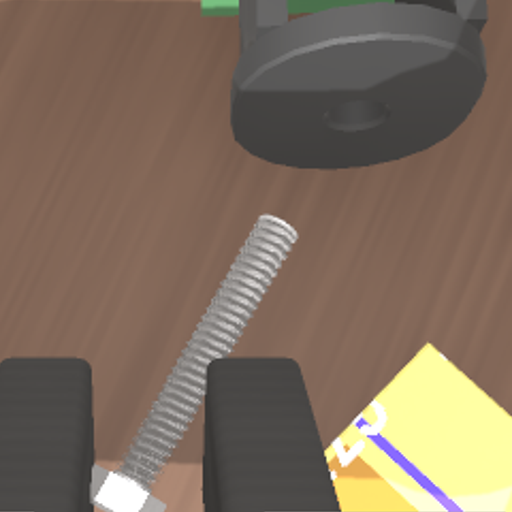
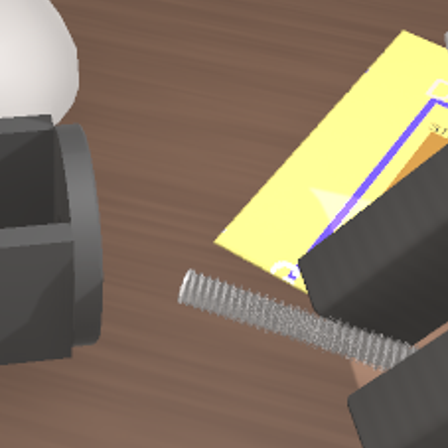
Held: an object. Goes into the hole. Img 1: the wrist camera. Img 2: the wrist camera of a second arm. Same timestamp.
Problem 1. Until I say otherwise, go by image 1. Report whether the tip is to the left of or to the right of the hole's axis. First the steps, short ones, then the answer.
Tip at (279, 226), hole at (356, 116)
Gap along the axis ≈ 11.7 mm
Pushed straight in, it lands at (275, 126)
Its miss has a component of 81.9 px to the left
Scale that way ≈ 9.13 px/mm
Offset = 81.9 / 9.13 = 9.0 mm
Answer: Left
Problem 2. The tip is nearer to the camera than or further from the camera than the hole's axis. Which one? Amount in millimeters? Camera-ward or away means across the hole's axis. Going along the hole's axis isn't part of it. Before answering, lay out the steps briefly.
Image 1: tip at (279, 226), hole at (356, 116)
Image 2: tip at (183, 285), hole at (87, 234)
Let g be the gap along the axis, d the offset away from image 1's camera, and s the offset to the right in image 1
s ≈ -9.0 mm
In image 1 it looks 10.7 mm out along the axis: 0.91 g + 0.42 d + 0.02 s = 10.7
In image 2 it looks 12.1 mm out along the axis: 0.99 g - 0.09 d - 0.06 s = 12.1
Solving: g = 11.7 mm, d = 0.5 mm
Answer: 0.5 mm further
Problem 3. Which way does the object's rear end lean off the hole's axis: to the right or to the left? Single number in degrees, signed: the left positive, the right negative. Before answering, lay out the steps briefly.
Tip at (279, 226)
30 mm back along its center line: (144, 460)
If it were straight, that would be at (289, 497)
The difference has a component of 141.5 px to the left
At about 9.32 px/mm, that's 141.5 / 9.32 = 15.2 mm
Its rear end leans asin(15.2 / 30) = 30° that way, so its tip points to the right
Answer: 30
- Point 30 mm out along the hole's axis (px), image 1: (370, 383)
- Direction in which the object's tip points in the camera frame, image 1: [0.50, -0.86, 0.10]
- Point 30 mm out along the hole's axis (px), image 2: (301, 214)
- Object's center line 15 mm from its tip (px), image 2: (292, 322)
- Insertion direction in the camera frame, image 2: [-0.99, 0.09, -0.11]
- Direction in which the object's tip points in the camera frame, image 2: [-0.92, -0.31, 0.23]
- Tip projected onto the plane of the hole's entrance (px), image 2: (96, 294)
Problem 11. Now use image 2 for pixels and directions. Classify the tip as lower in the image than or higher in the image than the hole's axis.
Lower
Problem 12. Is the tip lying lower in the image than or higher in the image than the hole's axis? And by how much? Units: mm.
8.0 mm lower
